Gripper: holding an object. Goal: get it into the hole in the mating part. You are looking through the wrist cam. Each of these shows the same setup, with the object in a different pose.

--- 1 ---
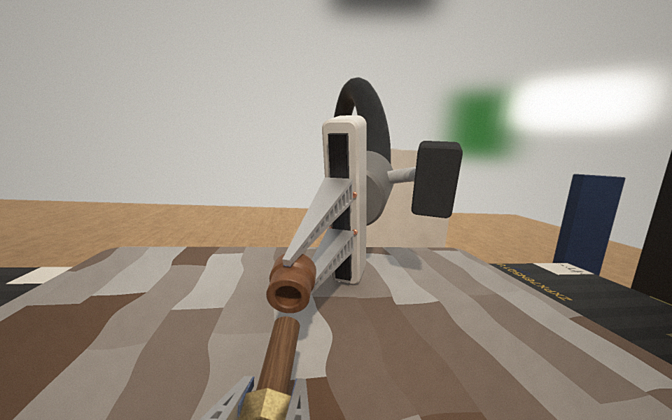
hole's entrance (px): (287, 297)
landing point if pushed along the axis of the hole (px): (290, 310)

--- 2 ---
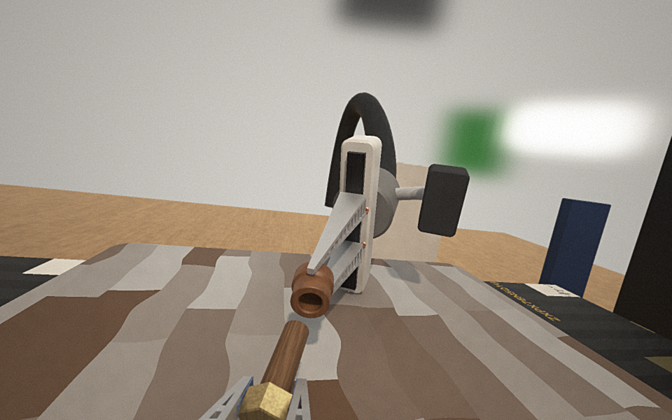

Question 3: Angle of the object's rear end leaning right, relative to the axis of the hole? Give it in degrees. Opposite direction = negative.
-8
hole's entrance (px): (310, 303)
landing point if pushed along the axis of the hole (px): (301, 304)
